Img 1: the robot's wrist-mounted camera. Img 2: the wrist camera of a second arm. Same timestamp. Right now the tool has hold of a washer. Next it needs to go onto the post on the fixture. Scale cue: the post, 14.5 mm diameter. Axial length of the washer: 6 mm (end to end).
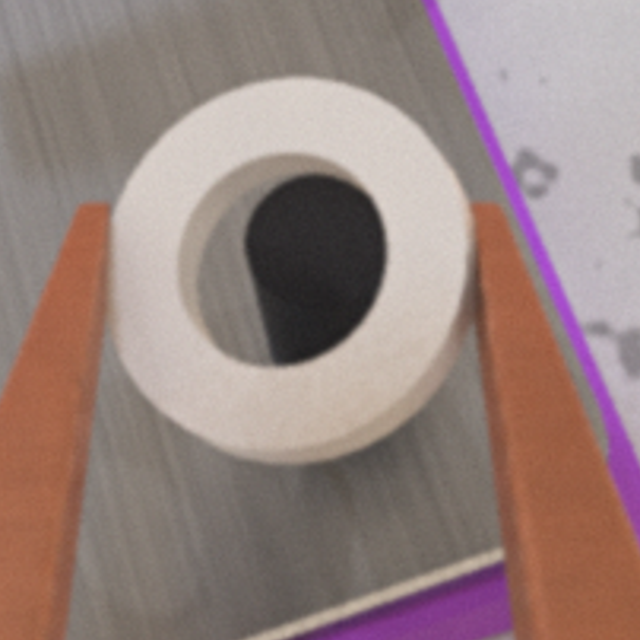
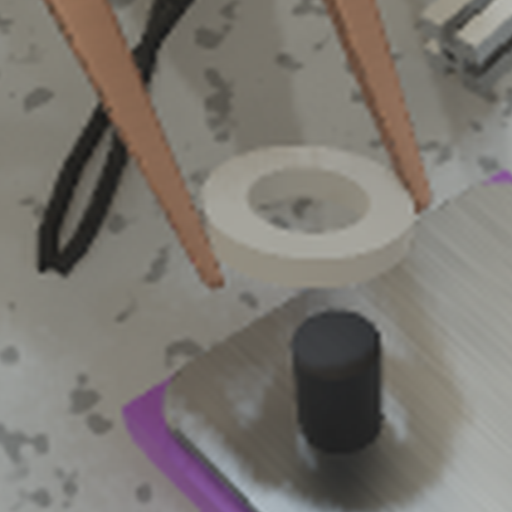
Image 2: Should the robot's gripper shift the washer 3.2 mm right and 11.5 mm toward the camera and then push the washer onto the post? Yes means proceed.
No. Swing the washer's tail end 6° left and 14° toward the camera, pivoting on its leading end. Then make that move, and guide it straight on.
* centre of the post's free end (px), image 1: [318, 238]
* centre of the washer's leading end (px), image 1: [299, 276]
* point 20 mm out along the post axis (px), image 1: [297, 132]
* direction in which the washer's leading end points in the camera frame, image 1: [0.27, 0.43, 0.86]
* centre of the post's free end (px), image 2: [336, 344]
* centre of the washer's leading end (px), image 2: [307, 229]
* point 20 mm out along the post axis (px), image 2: [330, 263]
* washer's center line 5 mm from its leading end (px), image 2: [308, 203]
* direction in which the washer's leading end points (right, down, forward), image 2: [-0.17, 0.81, 0.57]
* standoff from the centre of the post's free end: 15.4 mm
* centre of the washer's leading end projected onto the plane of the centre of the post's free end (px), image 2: [312, 292]
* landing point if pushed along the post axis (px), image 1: [315, 352]
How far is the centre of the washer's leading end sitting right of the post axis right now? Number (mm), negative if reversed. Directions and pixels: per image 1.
-2.5
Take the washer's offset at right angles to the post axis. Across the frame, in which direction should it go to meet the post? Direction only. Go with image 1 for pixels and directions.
right
